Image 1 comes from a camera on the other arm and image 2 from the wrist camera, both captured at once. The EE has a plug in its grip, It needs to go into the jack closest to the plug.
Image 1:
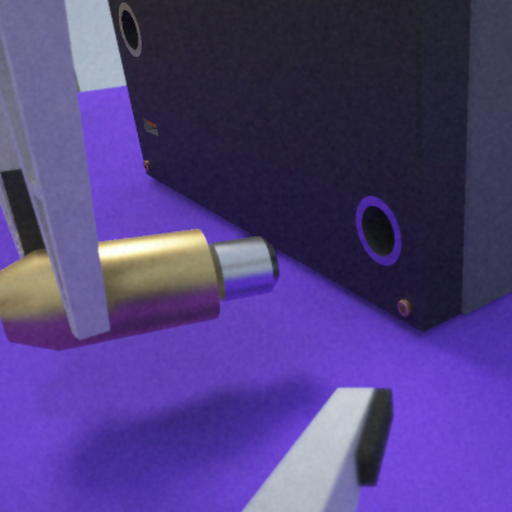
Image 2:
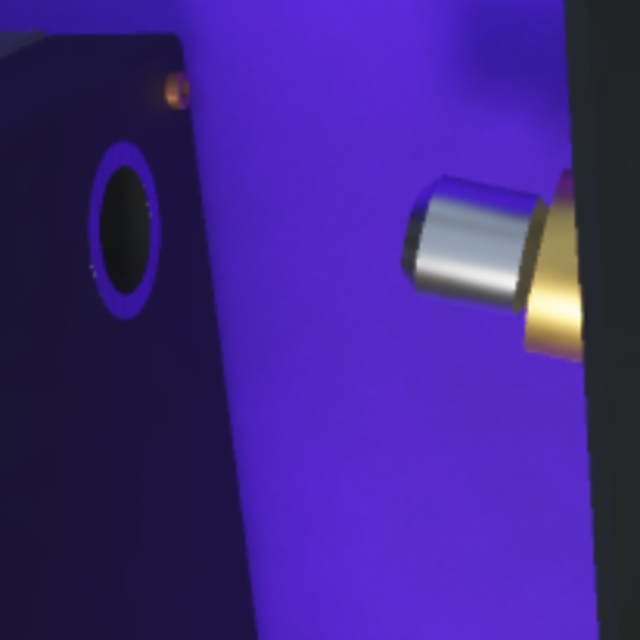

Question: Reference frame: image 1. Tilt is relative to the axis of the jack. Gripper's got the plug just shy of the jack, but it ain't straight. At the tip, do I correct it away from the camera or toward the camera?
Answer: Away

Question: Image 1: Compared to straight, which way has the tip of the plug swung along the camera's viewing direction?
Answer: Toward the camera

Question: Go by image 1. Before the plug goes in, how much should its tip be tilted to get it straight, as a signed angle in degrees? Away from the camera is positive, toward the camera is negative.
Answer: +10.2°

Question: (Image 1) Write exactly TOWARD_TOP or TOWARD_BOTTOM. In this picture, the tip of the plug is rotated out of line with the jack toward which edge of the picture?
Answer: TOWARD_BOTTOM

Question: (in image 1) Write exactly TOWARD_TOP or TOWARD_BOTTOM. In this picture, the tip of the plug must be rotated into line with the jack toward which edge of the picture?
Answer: TOWARD_TOP

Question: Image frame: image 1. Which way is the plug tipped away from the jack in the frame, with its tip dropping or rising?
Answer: dropping

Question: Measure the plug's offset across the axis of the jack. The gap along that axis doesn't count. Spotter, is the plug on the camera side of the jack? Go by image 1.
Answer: No
